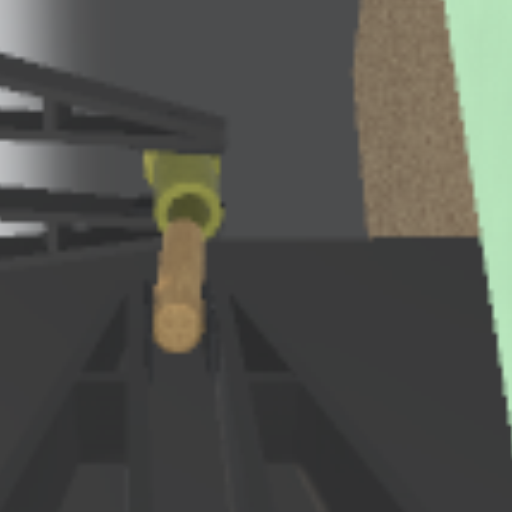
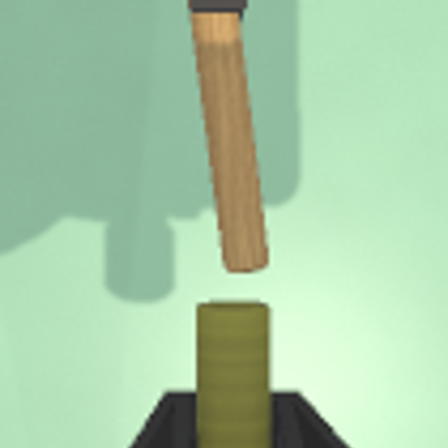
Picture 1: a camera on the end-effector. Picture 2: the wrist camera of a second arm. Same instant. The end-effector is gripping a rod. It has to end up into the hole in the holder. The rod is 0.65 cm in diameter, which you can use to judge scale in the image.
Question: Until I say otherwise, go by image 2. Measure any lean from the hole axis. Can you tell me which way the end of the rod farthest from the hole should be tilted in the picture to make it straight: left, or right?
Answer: Right

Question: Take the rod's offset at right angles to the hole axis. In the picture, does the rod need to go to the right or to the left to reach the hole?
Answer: It needs to go to the left.

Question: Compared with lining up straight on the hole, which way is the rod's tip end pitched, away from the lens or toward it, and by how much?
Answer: Away from the lens, 4°

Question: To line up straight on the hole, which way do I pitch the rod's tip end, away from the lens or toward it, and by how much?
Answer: Toward the lens, 4°

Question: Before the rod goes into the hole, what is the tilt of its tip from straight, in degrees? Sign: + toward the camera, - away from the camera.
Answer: -4°
